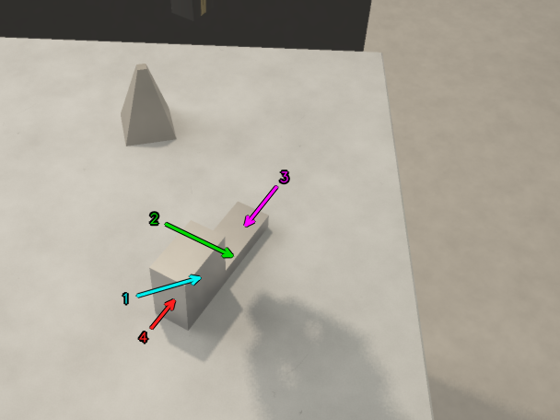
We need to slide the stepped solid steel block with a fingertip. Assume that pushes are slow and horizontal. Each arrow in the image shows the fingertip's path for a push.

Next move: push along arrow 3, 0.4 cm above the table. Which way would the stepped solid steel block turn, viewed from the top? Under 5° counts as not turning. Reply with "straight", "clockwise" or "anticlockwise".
straight
